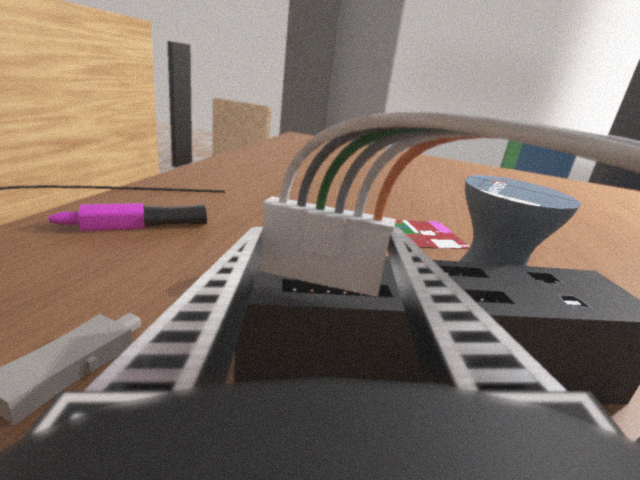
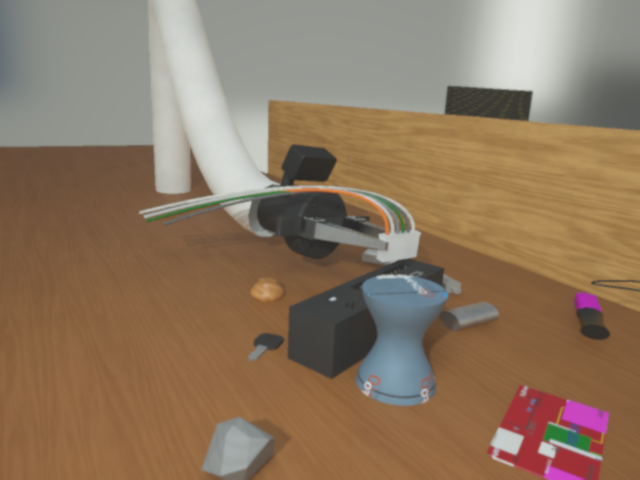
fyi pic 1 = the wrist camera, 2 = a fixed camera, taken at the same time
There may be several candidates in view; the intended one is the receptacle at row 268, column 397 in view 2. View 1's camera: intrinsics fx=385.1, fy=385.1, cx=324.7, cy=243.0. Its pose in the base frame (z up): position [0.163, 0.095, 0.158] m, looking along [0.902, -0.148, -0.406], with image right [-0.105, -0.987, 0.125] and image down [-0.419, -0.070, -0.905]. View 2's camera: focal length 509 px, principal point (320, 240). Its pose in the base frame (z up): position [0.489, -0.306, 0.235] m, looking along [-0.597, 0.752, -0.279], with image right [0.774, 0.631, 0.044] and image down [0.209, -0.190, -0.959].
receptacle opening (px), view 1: (337, 288)
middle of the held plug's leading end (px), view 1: (319, 278)
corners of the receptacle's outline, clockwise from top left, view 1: (281, 278), (387, 284), (394, 297), (281, 291)
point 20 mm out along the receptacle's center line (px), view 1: (345, 236)
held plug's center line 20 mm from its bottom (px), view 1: (327, 221)
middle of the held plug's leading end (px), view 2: (396, 258)
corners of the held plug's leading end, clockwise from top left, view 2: (376, 259), (409, 253), (416, 257), (382, 262)
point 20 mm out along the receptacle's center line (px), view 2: (399, 247)
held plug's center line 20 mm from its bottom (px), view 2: (399, 237)
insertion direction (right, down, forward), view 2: [-0.04, 0.96, 0.28]
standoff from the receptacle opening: 7 mm
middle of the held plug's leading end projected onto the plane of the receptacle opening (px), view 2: (395, 265)
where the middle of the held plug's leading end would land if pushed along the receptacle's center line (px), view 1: (317, 296)
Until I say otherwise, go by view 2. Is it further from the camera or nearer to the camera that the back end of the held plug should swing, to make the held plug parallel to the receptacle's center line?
further
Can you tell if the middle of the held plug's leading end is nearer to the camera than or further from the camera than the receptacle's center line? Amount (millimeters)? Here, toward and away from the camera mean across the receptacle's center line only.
further, 10 mm
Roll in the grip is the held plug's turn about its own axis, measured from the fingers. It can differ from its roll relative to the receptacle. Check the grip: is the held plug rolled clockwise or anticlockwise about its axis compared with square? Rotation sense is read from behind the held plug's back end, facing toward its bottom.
clockwise
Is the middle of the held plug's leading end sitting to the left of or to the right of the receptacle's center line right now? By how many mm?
left, 2 mm
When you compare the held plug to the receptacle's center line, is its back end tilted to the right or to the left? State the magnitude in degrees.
right, 3°
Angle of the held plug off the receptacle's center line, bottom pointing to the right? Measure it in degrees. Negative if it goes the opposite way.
-3
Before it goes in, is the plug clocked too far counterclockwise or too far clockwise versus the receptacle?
clockwise
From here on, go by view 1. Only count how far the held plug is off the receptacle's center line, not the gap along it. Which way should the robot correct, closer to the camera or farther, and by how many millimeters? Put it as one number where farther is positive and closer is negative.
+7 mm
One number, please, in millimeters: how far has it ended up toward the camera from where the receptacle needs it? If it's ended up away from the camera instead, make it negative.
+7 mm
